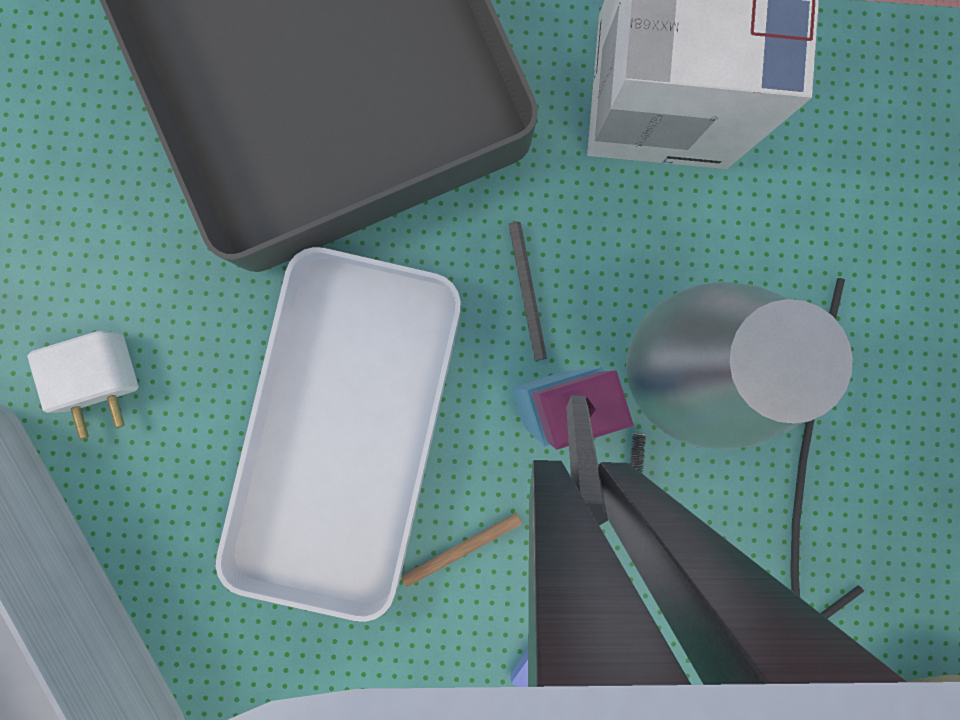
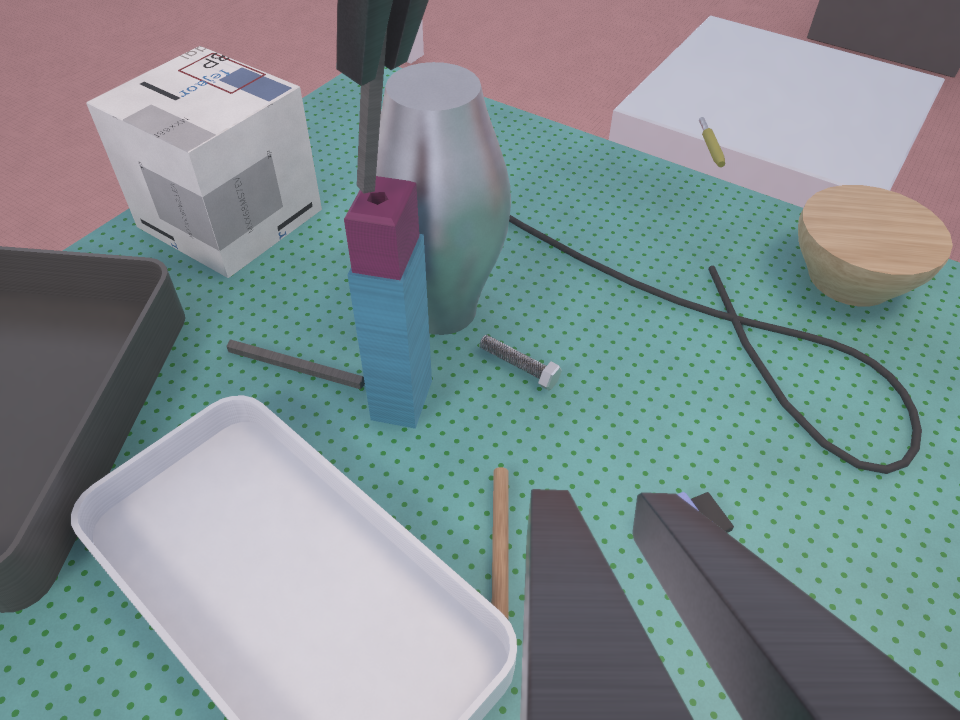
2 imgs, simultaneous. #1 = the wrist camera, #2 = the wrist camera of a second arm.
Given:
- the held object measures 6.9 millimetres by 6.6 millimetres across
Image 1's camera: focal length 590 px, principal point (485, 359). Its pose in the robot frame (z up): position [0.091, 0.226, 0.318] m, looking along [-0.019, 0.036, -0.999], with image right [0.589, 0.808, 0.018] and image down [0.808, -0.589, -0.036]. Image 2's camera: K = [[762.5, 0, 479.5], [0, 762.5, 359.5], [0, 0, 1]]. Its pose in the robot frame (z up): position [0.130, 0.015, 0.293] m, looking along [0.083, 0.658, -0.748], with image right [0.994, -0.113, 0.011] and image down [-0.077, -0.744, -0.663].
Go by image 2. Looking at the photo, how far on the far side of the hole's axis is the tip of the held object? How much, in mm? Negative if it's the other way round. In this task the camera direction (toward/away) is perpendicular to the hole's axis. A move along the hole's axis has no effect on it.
-1.1

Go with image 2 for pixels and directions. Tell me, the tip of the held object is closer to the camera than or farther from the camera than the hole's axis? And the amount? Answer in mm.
1.1 mm closer

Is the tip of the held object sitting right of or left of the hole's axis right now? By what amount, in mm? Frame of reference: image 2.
3.5 mm left

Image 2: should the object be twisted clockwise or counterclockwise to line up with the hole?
counterclockwise

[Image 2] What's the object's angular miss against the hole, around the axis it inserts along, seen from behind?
19 degrees clockwise

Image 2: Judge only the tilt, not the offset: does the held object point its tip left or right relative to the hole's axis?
left

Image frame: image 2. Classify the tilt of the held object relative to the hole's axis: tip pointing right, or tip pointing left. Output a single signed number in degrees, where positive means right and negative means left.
-7

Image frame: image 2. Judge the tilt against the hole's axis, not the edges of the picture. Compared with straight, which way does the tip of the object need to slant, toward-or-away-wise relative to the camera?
Toward the camera

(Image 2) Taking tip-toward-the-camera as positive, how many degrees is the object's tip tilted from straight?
-16 degrees

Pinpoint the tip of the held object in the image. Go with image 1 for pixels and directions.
(577, 404)

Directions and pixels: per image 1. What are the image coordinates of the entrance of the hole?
(583, 409)

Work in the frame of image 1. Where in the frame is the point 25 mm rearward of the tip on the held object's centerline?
(580, 430)

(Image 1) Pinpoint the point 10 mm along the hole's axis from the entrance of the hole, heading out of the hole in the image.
(589, 410)

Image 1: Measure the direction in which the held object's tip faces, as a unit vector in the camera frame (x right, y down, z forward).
[0.12, -0.22, 0.97]

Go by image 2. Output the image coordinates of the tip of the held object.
(366, 186)

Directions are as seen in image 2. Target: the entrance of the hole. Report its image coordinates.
(377, 197)

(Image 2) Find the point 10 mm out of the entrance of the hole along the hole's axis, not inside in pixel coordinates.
(375, 175)

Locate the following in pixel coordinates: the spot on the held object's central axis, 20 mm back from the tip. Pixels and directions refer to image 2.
(369, 148)

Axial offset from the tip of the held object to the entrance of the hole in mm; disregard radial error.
6.0 mm

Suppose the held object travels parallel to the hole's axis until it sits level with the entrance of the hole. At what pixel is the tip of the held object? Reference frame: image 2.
(368, 200)

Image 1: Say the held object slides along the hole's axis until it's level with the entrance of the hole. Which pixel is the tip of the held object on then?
(574, 403)

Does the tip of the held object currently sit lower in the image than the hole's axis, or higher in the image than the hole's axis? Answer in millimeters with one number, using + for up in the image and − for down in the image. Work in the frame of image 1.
2.0

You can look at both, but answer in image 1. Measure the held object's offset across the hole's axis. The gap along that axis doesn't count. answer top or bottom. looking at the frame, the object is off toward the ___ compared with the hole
top
